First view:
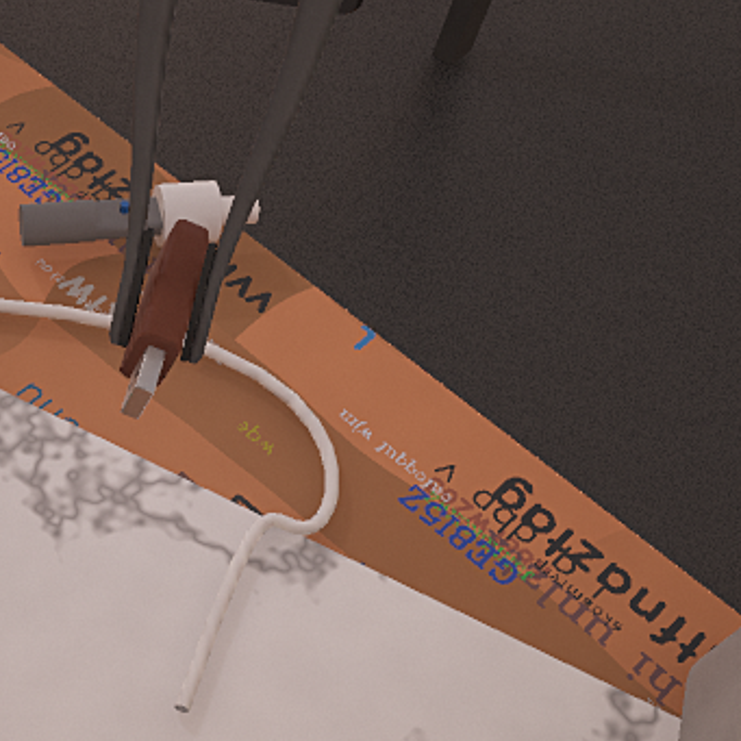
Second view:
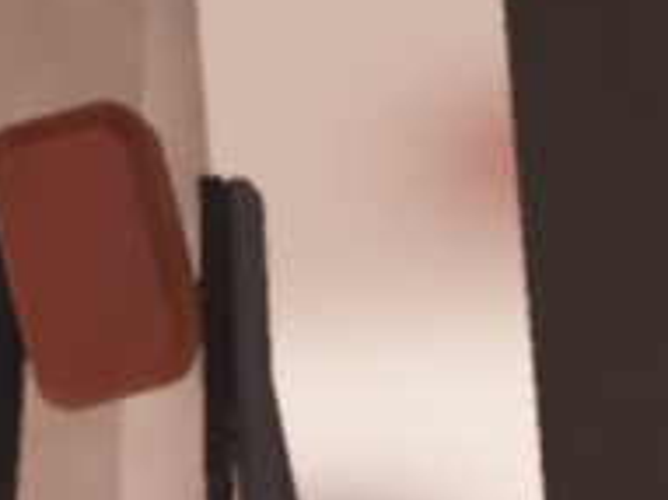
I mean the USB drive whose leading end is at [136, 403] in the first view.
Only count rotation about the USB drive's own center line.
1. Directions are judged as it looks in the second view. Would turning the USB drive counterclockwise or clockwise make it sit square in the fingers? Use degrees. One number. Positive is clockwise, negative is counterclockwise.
13
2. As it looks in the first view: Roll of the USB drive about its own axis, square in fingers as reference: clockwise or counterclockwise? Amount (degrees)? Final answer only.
Clockwise, 13°
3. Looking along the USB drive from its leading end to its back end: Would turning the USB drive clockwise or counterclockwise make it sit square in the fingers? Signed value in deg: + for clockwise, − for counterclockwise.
-13
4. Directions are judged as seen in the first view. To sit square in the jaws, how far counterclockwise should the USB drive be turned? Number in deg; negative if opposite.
13
